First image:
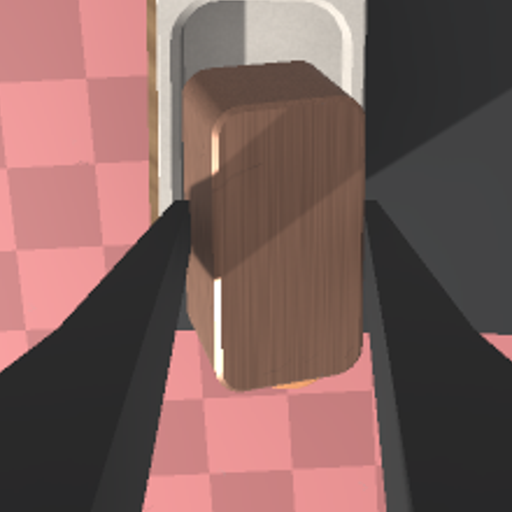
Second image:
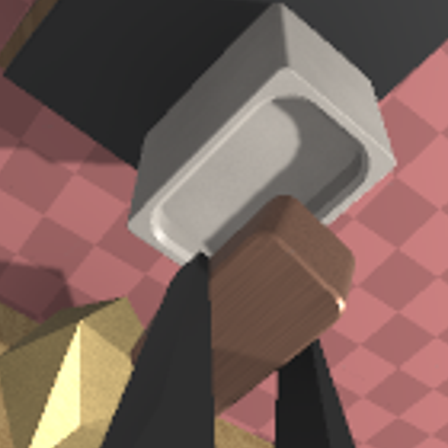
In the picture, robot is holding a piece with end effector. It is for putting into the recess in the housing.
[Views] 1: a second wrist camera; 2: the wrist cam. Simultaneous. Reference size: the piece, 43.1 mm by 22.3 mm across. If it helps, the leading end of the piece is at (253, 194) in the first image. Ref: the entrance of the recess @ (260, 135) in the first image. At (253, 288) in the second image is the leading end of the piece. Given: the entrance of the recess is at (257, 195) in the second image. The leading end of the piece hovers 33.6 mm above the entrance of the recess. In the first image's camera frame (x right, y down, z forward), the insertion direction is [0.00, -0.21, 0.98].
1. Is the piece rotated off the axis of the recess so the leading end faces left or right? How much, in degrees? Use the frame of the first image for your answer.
left, 18 deg
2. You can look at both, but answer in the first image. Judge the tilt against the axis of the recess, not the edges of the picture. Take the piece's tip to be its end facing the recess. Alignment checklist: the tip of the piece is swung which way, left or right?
left
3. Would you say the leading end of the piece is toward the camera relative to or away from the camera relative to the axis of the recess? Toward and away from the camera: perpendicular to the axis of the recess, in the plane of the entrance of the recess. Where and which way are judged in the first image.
toward
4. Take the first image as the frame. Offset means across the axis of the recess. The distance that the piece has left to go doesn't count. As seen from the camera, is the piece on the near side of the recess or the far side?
near
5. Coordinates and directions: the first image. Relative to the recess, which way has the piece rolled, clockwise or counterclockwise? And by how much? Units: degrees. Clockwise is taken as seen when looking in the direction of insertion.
counterclockwise, 1 deg
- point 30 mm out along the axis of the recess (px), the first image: (253, 197)
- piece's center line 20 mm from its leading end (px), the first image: (291, 247)
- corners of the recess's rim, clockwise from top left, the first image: (178, 1), (344, 3), (338, 263), (180, 261)
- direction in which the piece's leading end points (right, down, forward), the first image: [-0.31, -0.21, 0.93]
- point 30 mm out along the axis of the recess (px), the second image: (259, 272)
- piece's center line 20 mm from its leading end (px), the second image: (230, 335)
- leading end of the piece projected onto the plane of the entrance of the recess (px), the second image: (252, 200)
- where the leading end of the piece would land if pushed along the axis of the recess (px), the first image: (260, 126)
